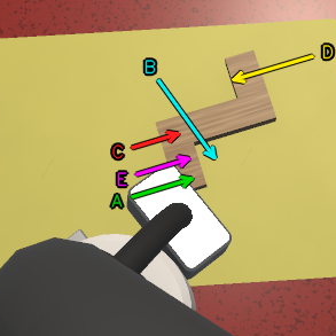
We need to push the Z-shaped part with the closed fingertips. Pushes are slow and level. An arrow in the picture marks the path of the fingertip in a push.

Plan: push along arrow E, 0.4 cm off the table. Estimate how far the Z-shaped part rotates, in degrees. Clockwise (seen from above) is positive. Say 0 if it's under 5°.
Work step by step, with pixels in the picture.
The push goes from [136, 174] to [188, 158].
In the picture, it goes mostly right.
The center of mass is at [216, 122].
The push's line passes below the center of mass.
Pushing right, below the center of mass, turns it counterclockwise.
Answer: -9
